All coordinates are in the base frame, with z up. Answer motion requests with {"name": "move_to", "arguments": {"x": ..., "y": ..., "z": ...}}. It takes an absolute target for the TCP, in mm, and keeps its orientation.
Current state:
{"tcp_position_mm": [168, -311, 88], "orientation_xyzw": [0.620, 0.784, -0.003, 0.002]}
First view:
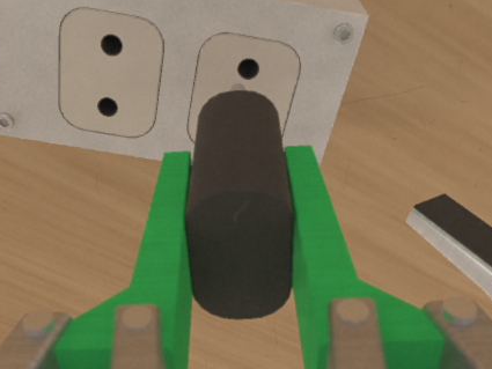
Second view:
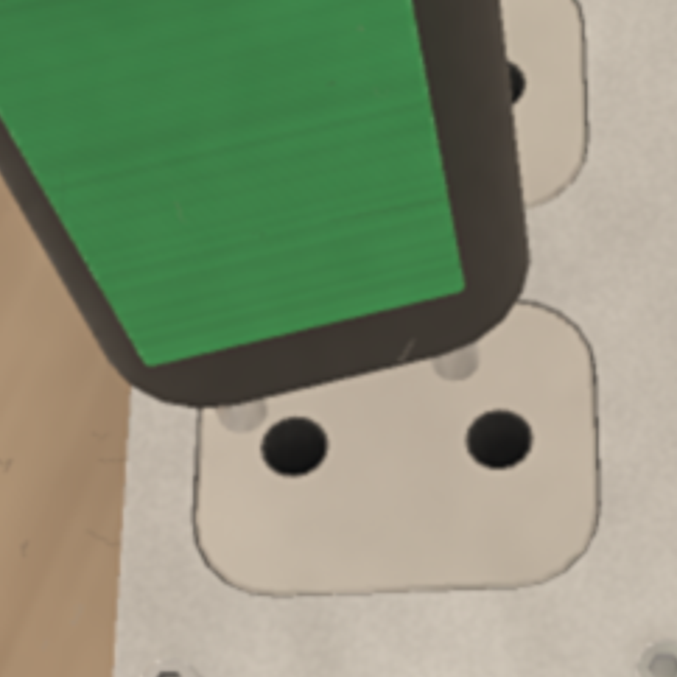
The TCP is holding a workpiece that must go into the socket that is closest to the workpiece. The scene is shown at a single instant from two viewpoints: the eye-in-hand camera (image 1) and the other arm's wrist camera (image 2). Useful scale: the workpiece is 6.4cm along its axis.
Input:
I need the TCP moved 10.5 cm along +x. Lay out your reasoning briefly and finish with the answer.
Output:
Now at [168, -311, 88]
Move by [105, 0, 0]
x: 168 + 105 = 273
y: -311 + 0 = -311
z: 88 + 0 = 88
Answer: {"name": "move_to", "arguments": {"x": 273, "y": -311, "z": 88}}
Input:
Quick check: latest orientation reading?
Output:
[0.620, 0.784, -0.003, 0.002]
